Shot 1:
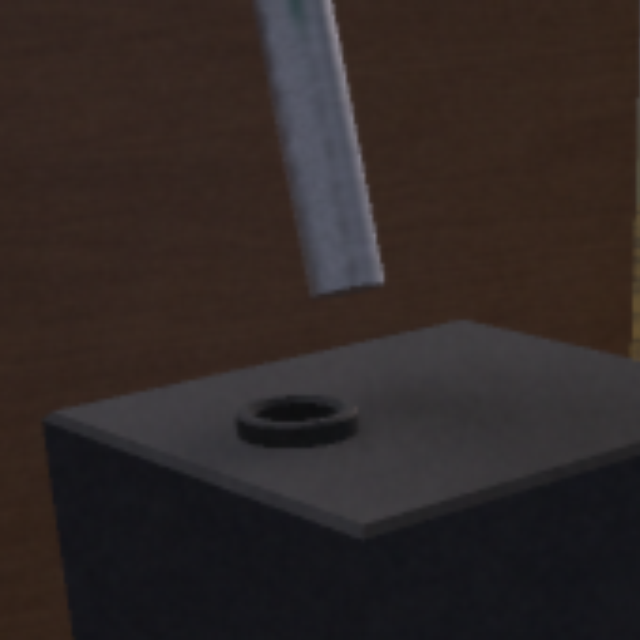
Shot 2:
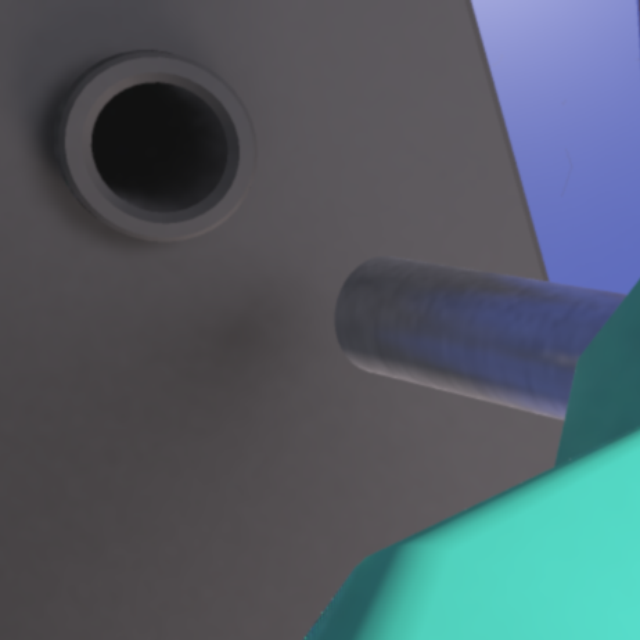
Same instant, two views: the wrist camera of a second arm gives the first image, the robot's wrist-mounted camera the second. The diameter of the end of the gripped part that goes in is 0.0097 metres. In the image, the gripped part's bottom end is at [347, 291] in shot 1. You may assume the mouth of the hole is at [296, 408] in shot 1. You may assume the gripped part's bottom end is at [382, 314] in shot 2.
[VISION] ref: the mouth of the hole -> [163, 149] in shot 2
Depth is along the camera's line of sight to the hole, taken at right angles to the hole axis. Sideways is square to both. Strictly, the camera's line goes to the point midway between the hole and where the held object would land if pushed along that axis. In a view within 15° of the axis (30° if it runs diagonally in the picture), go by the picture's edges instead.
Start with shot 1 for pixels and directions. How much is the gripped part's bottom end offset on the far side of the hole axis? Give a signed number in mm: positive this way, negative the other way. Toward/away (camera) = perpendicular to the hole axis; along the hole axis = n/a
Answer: 17.7
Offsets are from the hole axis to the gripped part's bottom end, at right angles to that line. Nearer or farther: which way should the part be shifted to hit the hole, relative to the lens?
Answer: Nearer
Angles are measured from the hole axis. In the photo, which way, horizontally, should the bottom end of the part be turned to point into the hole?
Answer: Left
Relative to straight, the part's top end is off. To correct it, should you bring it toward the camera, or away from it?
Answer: toward
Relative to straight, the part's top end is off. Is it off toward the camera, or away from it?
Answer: away
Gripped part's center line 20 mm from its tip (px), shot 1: [315, 125]
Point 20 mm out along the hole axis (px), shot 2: [227, 179]
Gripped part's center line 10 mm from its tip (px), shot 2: [466, 331]
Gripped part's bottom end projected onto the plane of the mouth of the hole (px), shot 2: [343, 291]
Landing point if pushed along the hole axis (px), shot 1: [351, 369]
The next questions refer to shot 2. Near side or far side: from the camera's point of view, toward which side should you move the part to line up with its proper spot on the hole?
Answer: Near side
